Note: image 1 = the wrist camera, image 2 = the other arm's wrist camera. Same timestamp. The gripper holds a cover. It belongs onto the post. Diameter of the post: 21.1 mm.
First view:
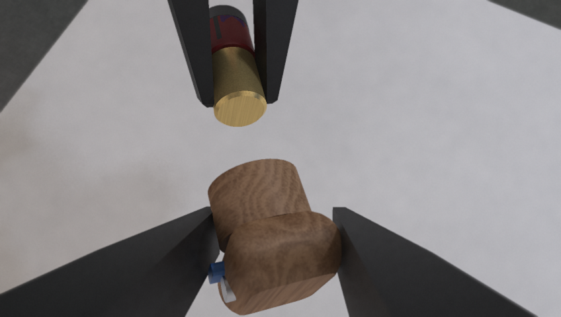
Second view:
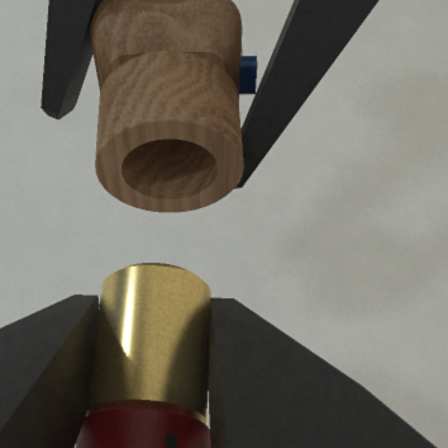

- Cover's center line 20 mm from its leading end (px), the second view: [169, 104]
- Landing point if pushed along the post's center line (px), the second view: [159, 295]
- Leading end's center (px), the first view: [253, 183]
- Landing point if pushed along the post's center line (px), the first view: [239, 118]

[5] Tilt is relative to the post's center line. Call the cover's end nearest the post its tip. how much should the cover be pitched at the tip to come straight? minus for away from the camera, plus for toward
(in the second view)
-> -2°

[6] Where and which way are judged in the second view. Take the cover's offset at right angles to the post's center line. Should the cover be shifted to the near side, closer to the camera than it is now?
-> Yes

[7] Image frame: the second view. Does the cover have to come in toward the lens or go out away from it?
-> in
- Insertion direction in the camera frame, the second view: [-0.05, 0.84, -0.54]
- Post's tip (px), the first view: [241, 112]
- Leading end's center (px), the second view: [169, 170]
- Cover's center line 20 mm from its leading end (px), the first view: [268, 235]
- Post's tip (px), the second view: [157, 285]
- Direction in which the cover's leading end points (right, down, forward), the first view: [-0.29, -0.83, 0.48]
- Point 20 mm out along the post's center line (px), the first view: [250, 153]
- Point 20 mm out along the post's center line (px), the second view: [164, 200]

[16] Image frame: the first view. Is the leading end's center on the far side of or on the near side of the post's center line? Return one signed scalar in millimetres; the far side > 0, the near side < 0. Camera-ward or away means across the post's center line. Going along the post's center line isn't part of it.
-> 3.7

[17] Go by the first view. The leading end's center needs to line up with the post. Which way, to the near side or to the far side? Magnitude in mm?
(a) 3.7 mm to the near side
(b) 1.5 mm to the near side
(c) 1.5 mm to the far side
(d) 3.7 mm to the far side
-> a
